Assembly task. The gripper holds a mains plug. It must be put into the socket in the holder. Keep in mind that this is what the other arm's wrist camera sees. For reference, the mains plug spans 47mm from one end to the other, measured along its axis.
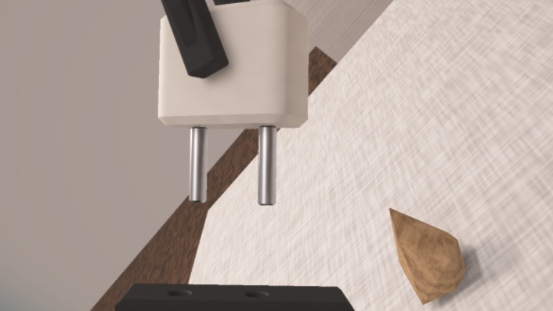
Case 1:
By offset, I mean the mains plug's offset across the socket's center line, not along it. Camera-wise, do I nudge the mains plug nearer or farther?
farther

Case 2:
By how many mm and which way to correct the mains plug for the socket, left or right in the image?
3.0 mm left

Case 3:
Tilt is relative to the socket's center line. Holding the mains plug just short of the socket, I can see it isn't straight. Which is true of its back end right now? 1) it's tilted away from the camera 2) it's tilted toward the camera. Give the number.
1

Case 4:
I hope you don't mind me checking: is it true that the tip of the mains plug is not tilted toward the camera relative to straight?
No

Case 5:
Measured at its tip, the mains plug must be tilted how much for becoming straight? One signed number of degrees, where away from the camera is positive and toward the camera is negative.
+3°
